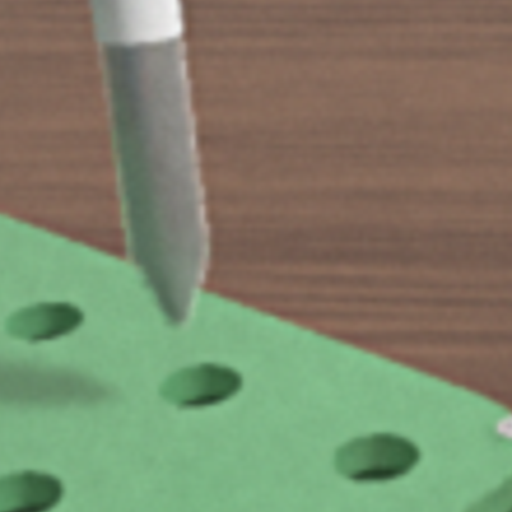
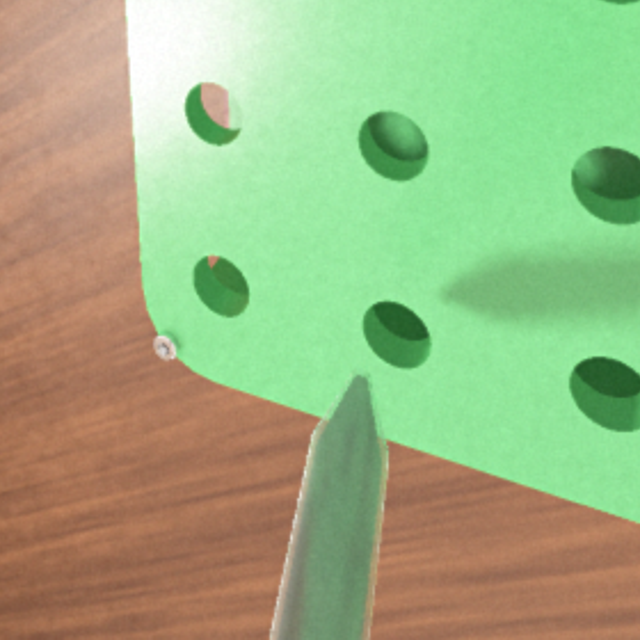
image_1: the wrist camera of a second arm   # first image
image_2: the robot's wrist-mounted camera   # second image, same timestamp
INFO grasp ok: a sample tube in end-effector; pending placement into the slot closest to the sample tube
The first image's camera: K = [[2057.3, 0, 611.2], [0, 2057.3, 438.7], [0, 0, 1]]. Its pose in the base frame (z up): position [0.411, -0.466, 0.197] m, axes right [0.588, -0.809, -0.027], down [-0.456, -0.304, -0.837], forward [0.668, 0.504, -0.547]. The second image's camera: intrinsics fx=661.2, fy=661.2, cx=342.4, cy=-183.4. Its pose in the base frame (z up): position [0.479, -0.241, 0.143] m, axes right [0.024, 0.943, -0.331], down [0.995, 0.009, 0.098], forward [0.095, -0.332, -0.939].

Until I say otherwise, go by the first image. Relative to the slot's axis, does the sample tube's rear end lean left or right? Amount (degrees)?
Right, 1.4°

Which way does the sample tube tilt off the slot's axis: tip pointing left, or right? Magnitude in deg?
Left, 1.4°

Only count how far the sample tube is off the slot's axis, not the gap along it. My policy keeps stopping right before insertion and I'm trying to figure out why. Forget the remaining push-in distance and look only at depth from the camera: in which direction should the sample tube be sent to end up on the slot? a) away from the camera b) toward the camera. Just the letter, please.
a

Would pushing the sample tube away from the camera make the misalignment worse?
No

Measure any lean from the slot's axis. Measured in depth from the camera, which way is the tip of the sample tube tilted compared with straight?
Toward the camera

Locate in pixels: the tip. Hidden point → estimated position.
[179, 326]

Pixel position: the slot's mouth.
[200, 385]

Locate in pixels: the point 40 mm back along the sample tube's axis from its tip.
[139, 35]

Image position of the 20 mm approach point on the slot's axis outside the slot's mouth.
[180, 261]

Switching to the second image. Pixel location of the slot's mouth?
[396, 334]

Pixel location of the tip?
[361, 375]

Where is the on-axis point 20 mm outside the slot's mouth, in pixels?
[359, 454]

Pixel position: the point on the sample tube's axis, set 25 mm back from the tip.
[325, 603]

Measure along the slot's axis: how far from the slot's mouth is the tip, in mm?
12.2 mm

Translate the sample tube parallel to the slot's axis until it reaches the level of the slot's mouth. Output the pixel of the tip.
[383, 310]

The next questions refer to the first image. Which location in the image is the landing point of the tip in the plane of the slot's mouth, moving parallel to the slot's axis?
[191, 401]
